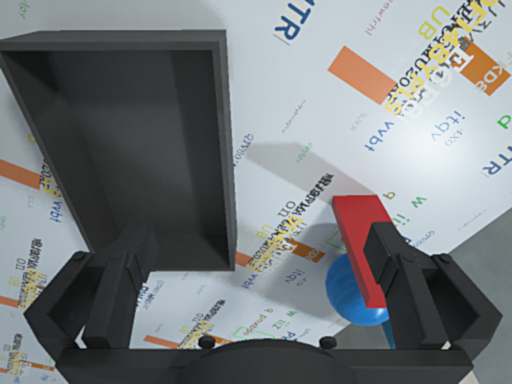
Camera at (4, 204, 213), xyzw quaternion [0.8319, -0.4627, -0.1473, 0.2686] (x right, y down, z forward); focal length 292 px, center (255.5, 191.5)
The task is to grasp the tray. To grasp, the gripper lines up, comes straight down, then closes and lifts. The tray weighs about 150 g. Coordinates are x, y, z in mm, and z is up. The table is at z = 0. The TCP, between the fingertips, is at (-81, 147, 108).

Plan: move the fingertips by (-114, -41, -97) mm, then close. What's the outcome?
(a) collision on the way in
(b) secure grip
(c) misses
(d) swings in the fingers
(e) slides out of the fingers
c

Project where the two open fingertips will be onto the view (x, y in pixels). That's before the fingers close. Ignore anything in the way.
(180, 253) and (285, 253)

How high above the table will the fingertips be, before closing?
11 mm

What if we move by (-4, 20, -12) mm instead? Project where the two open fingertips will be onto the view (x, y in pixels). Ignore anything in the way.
(120, 208) and (325, 210)

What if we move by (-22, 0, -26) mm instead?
(154, 227) and (328, 228)
